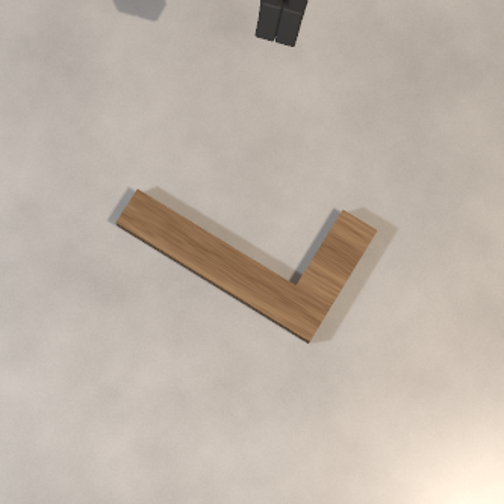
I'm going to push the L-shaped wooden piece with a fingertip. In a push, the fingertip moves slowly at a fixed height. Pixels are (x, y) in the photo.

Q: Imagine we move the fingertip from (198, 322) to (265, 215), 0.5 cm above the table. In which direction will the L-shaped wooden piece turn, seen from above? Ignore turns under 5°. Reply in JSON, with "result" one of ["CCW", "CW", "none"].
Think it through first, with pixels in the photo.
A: In the photo, it goes mostly up.
The center of mass is at (255, 264).
The push's line passes left of the center of mass.
Pushing up, left of the center of mass, turns it clockwise.
Answer: {"result": "CW"}
